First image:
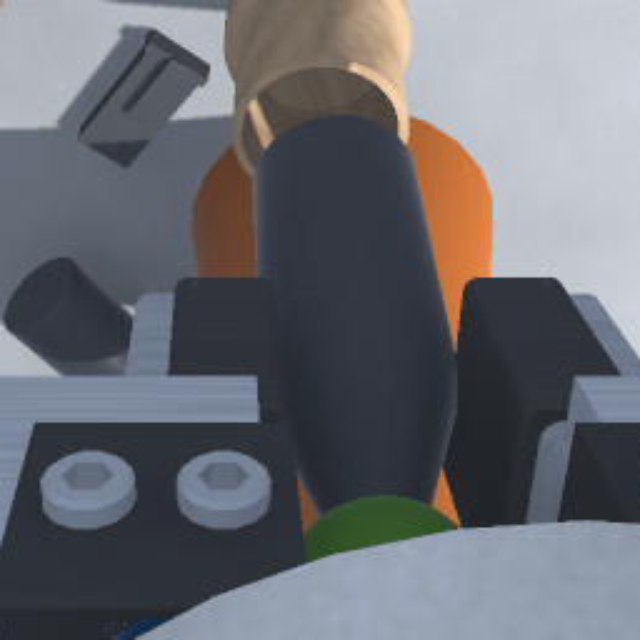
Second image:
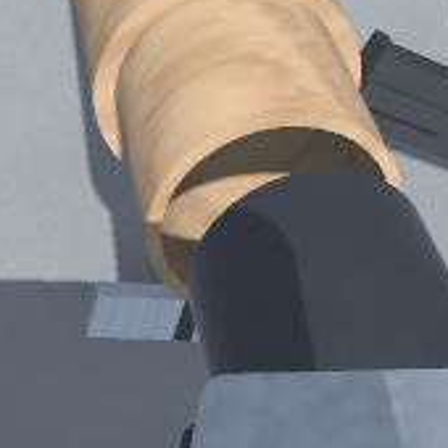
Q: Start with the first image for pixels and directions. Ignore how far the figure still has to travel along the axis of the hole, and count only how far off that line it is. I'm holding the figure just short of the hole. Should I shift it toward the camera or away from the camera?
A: I should shift it toward the camera.
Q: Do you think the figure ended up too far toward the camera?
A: No
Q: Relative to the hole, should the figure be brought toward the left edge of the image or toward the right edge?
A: It should be brought toward the left edge.
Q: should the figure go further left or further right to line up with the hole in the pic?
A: further left
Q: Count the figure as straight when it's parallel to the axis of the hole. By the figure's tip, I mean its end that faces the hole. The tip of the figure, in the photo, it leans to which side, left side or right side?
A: left
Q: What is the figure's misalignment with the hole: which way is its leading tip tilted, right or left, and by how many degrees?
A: Left, 2.8 degrees
